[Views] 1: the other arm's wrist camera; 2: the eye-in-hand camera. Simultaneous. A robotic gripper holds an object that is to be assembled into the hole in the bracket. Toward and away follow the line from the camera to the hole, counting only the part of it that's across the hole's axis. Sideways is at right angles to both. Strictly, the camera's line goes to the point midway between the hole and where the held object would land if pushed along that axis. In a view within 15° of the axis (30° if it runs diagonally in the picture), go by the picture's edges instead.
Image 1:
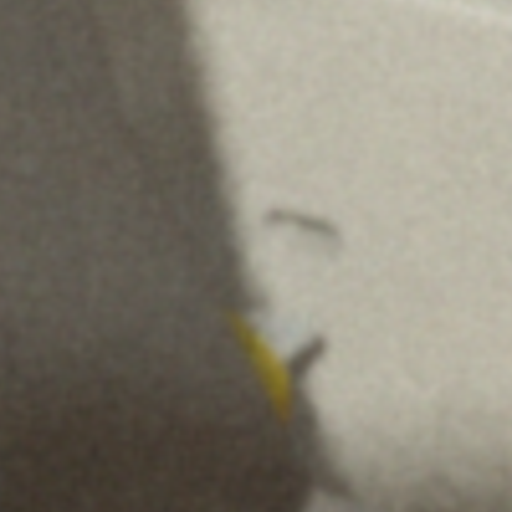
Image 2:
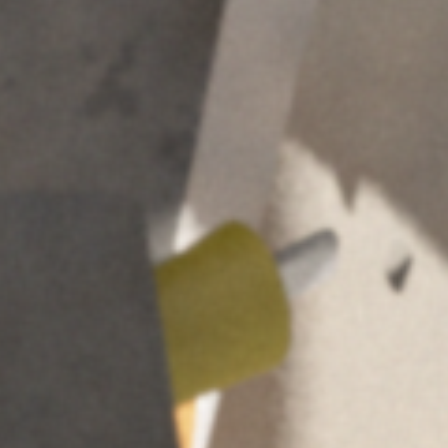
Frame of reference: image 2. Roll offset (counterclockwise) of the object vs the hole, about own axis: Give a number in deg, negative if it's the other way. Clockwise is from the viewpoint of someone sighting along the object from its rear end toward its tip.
9
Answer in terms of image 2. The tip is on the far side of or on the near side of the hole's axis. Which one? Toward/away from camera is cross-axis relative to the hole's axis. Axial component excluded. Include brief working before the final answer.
Image 2: tip at (330, 251), hole at (398, 265)
Image 1: tip at (280, 326), hole at (303, 235)
Let g be the gap along the axis, d the offset away from image 2's camera, and s the offset downward in image 2
s ≈ -2.5 mm
In image 2 it looks 5.3 mm out along the axis: 0.84 g + 0.54 d + 0.01 s = 5.3
In image 1 it looks 3.3 mm across the axis (down is positive): 0.98 d - 0.18 s = 3.3
Solving: g = 4.5 mm, d = 2.9 mm
=> far side
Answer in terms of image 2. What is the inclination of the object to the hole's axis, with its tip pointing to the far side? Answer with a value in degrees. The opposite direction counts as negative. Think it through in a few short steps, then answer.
Tip at (330, 251)
10 mm back along its center line: (246, 294)
If it were straight, that would be at (235, 276)
The difference has a component of 4.1 px to the near side
At about 4.92 px/mm, that's 4.1 / 4.92 = 0.8 mm
Its rear end leans asin(0.8 / 10) = 5° that way, so its tip points to the far side
=> 5
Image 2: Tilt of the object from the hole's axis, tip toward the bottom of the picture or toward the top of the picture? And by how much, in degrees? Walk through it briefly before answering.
Tip at (330, 251)
10 mm back along its center line: (246, 294)
If it were straight, that would be at (235, 276)
The difference has a component of 20.3 px toward the bottom of the picture
At about 13.01 px/mm, that's 20.3 / 13.01 = 1.6 mm
Its rear end leans asin(1.6 / 10) = 9° that way, so its tip points toward the top of the picture
=> up, 9°
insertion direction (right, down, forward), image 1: [0.41, -0.36, 0.84]
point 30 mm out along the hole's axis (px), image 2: (90, 351)
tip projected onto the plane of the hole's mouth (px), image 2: (371, 240)
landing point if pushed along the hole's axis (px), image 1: (321, 291)
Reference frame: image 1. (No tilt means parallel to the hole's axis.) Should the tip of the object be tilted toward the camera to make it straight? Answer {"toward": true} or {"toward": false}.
{"toward": true}
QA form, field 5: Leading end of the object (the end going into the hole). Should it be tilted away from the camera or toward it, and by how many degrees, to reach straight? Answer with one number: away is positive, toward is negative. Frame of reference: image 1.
-8°
